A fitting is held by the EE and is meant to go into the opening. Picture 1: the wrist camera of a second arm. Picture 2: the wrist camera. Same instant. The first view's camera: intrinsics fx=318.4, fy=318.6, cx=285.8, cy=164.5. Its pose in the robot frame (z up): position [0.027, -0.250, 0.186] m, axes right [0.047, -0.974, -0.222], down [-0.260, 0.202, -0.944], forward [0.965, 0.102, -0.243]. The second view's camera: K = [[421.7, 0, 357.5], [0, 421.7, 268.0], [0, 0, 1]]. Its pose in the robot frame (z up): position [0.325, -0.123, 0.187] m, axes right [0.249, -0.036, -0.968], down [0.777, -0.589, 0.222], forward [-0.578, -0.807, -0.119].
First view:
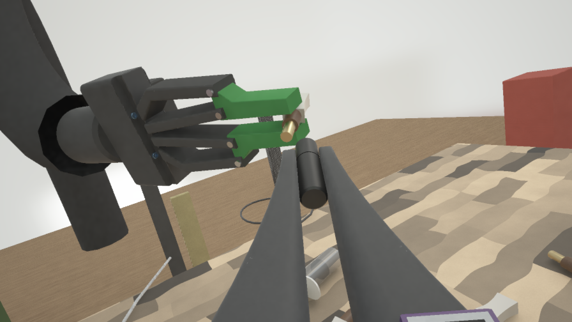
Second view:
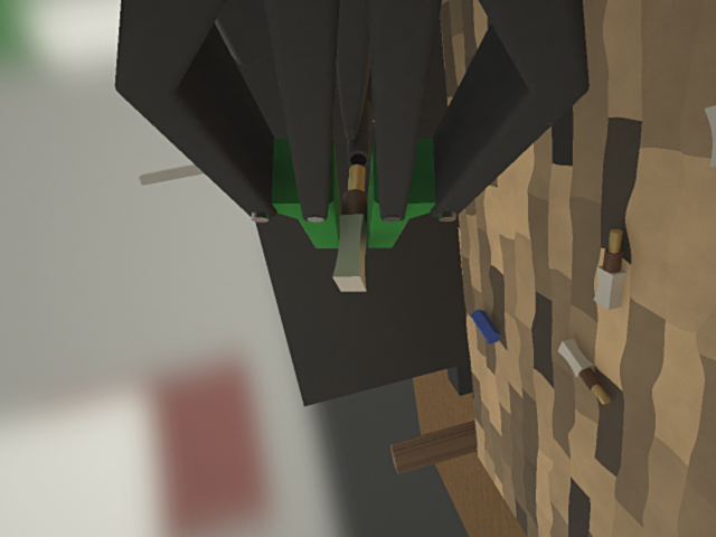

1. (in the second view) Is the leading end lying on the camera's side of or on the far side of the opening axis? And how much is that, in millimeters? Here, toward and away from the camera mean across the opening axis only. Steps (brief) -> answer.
The second view: leading end at (357, 169), opening at (358, 160)
The first view: leading end at (286, 137), opening at (306, 147)
Let g be the gap along the axis, d the offset away from the second view's camera, and s the offset to the right in the second view
s ≈ -0.3 mm
In the second view it looks 3.6 mm out along the axis: 0.64 g + 0.77 d = 3.6
In the first view it looks -9.8 mm across the axis (right is positive): 0.99 d + 0.13 s = -9.8
Solving: g = 17.5 mm, d = -9.9 mm
Answer: Camera's side, 9.9 mm

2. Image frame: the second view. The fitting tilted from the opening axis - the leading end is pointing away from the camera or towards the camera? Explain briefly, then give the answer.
Leading end at (357, 169)
30 mm back along its center line: (353, 235)
If it were straight, that would be at (355, 225)
The difference has a component of 11.1 px away from the camera
At about 1.81 px/mm, that's 11.1 / 1.81 = 6.1 mm
Its rear end leans asin(6.1 / 30) = 12° that way, so its leading end points towards the camera
Answer: Towards

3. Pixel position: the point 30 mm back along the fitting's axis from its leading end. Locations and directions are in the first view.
(294, 112)

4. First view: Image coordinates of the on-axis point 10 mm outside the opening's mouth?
(304, 138)

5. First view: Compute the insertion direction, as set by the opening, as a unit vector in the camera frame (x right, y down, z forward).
[0.02, 0.51, -0.86]

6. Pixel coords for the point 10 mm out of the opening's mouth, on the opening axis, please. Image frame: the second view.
(357, 175)

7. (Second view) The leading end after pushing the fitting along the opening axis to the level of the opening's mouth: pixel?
(358, 141)

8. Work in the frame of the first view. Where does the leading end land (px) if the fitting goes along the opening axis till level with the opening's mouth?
(286, 152)
